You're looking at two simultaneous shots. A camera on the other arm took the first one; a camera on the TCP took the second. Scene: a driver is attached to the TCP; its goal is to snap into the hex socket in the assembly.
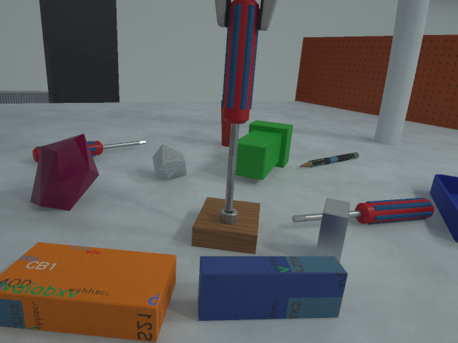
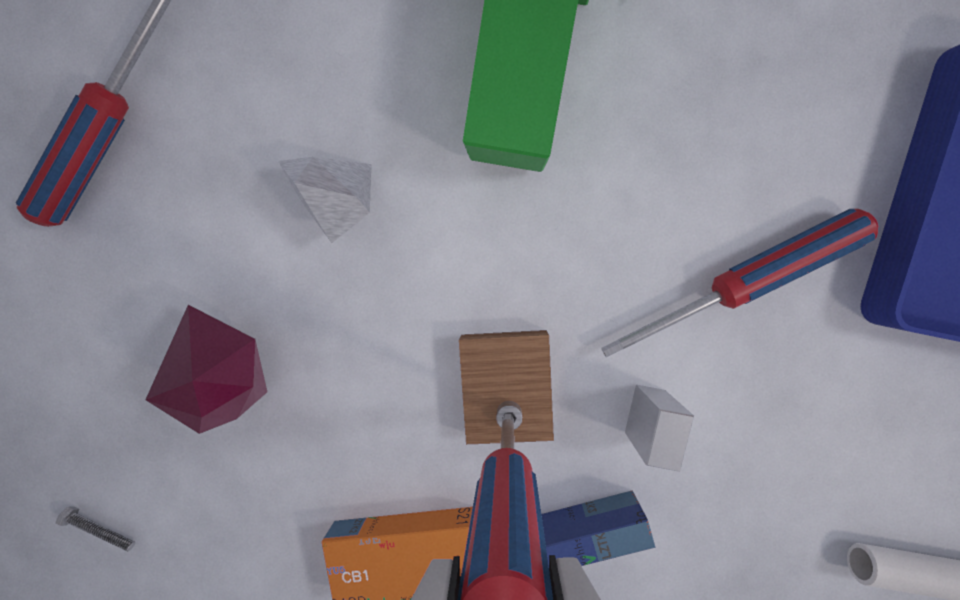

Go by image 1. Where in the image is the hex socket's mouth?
[229, 211]

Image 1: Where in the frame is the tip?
[228, 210]

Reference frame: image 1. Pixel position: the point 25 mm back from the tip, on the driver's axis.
[230, 177]

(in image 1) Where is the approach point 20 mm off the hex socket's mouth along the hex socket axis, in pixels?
[231, 185]

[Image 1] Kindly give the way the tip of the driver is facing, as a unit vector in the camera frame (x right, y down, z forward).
[-0.08, 0.97, 0.23]

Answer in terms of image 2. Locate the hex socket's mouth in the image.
[509, 418]

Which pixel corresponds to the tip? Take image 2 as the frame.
[507, 418]

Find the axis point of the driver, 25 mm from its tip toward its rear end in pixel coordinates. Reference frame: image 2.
[507, 434]

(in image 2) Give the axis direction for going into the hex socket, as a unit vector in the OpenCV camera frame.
[0.03, -0.13, 0.99]

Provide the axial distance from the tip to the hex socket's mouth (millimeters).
0.3

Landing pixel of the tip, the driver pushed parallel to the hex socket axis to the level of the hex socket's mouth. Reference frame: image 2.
[507, 418]

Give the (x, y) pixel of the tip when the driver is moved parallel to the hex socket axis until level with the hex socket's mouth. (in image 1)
[228, 211]

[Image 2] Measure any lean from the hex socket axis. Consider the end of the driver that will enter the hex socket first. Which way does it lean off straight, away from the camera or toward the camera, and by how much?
Away from the camera, 5°

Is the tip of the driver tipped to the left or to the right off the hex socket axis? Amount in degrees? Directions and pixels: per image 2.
0°
